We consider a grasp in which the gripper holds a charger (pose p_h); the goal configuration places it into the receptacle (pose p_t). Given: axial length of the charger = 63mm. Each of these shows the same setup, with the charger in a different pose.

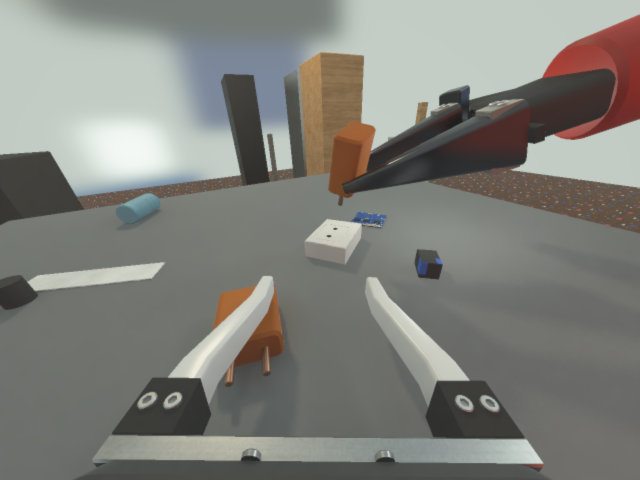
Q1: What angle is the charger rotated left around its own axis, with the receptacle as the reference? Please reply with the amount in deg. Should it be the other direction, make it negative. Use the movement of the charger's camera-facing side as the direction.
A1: 2

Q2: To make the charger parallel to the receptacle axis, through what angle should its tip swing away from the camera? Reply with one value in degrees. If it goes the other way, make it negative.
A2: -17

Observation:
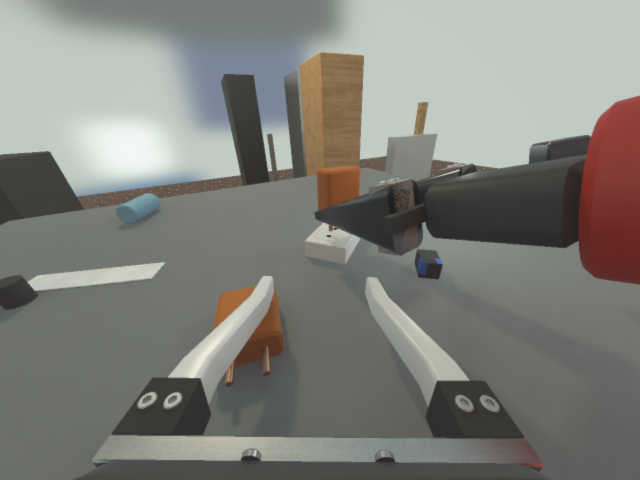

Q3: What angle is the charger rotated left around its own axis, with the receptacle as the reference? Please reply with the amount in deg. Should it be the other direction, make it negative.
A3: 37

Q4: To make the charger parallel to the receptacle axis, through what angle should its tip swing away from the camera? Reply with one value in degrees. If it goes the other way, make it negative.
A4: 2

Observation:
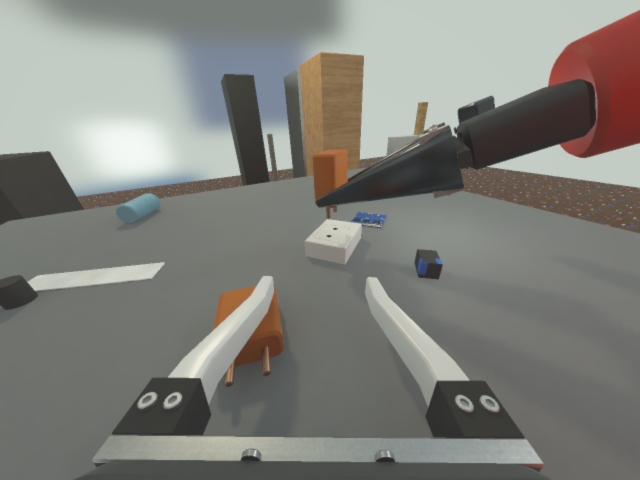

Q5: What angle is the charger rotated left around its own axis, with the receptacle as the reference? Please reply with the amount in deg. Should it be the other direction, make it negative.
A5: 0

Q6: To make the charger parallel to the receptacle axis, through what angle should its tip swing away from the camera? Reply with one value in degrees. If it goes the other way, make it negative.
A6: 0
